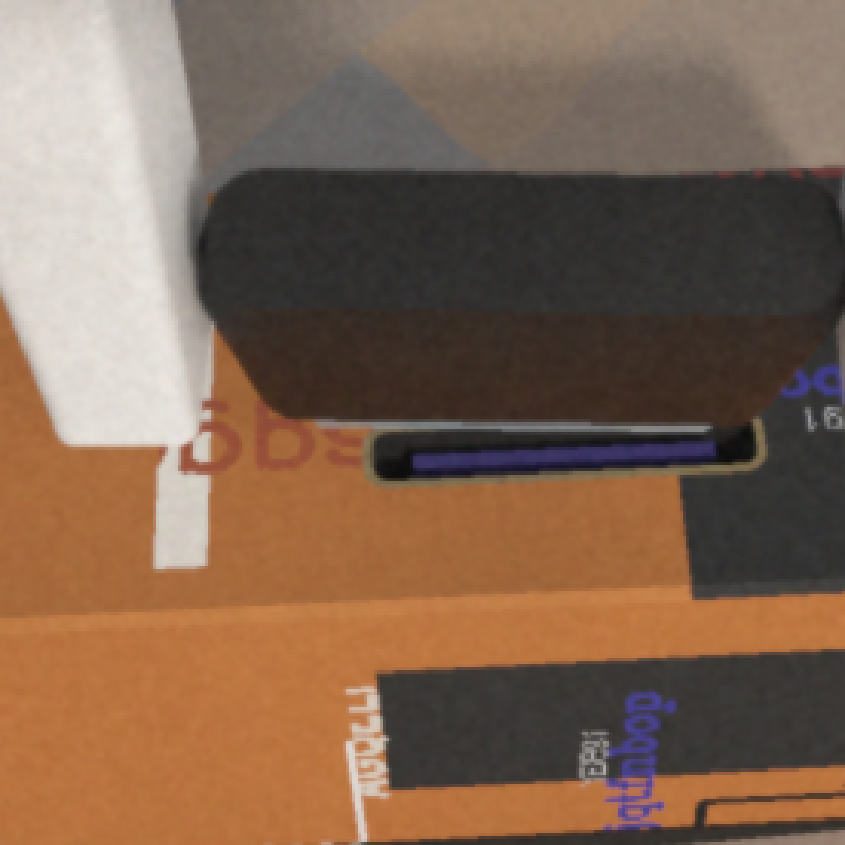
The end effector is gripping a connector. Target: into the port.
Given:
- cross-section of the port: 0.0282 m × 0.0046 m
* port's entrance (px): (564,448)
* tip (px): (513,400)
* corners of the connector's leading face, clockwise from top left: (310,367), (715,372), (714,432), (309,427)
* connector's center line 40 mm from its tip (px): (525,265)
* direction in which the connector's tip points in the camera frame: [-0.03, 0.02, 1.00]
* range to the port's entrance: 15.4 cm
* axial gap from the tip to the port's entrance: 9.4 mm
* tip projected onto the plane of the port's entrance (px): (514,484)
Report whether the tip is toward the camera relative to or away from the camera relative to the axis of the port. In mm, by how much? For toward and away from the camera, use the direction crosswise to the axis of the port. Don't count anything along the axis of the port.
toward, 3.4 mm
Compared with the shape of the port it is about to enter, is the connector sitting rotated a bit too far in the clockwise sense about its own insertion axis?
Yes
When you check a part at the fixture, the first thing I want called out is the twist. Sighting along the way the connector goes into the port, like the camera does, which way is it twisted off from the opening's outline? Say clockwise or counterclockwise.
clockwise
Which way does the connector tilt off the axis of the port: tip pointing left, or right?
left
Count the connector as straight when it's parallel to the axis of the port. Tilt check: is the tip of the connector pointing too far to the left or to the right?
left
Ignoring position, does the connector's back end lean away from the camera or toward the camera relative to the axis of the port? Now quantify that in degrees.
toward, 31 degrees
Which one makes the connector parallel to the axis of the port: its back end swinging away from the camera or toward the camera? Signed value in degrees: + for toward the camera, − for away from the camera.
-31
